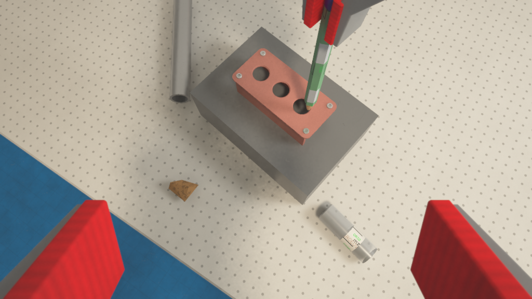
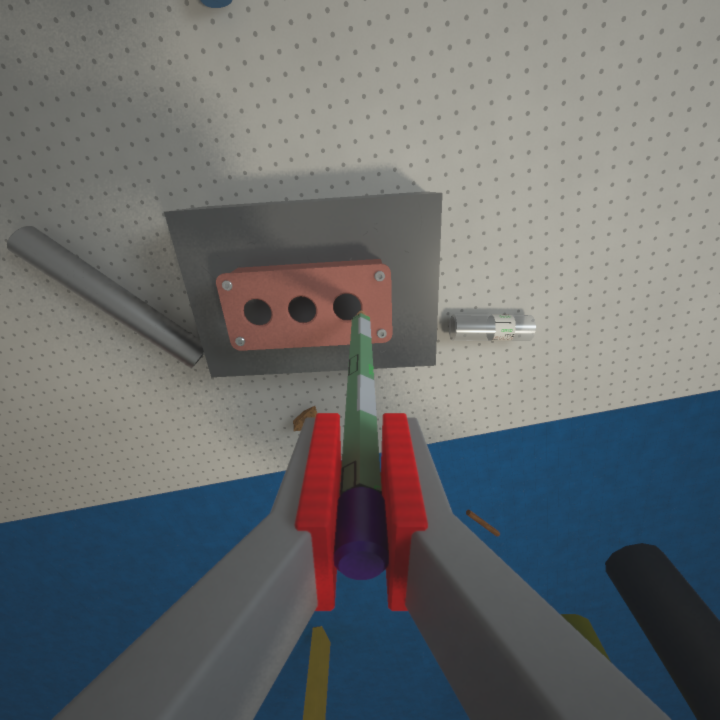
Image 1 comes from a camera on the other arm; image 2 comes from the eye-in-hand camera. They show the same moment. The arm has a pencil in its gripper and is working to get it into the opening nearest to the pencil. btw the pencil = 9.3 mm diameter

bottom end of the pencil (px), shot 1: [307, 110]
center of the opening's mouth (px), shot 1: [301, 105]
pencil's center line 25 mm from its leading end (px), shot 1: [311, 96]
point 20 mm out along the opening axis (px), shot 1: [303, 94]
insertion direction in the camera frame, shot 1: [0.02, 0.31, 0.95]
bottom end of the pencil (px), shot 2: [361, 310]
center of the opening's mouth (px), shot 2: [346, 307]
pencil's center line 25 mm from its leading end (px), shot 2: [361, 328]
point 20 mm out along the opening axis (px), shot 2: [345, 321]
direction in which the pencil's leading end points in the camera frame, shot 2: [0.00, -0.44, 0.90]
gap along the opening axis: 2.5 mm
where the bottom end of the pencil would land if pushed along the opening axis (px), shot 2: [361, 309]
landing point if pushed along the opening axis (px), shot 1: [307, 112]
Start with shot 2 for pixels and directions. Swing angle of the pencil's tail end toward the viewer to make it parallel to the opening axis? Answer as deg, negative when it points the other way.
-0.2
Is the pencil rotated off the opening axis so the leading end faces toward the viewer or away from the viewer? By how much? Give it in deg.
0.2 degrees away
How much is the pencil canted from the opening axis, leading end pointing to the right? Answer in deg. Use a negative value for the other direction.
0.0
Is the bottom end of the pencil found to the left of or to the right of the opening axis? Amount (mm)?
7.2 mm right
